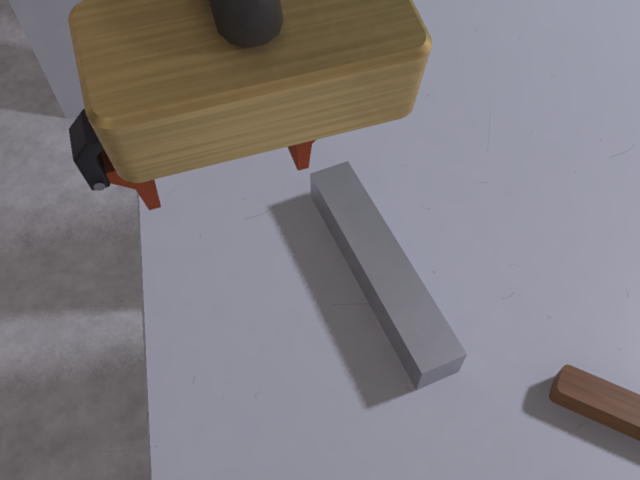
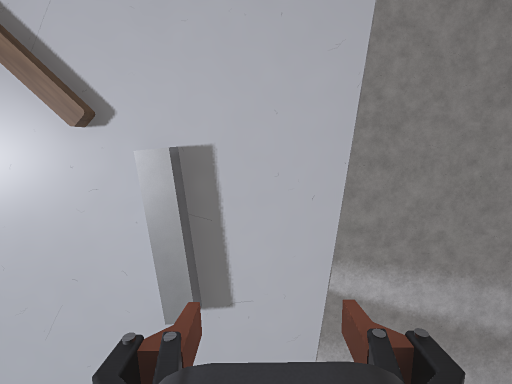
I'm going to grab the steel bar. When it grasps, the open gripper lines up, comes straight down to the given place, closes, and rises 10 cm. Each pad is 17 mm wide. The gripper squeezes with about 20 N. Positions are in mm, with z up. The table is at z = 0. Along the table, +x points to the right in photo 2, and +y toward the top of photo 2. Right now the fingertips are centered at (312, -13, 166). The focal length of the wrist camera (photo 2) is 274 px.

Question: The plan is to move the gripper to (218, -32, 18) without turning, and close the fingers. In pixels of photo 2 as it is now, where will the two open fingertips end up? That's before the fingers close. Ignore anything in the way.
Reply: (139, 240) and (203, 239)

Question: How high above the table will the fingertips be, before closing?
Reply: 18 mm

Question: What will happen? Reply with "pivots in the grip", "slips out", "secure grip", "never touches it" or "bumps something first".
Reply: secure grip

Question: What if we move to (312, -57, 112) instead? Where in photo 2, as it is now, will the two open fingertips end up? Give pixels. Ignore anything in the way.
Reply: (219, 325) and (315, 324)

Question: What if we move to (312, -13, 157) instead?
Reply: (204, 308) and (337, 305)

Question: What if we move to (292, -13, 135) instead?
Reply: (179, 284) and (292, 282)

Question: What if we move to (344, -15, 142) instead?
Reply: (269, 295) and (388, 293)
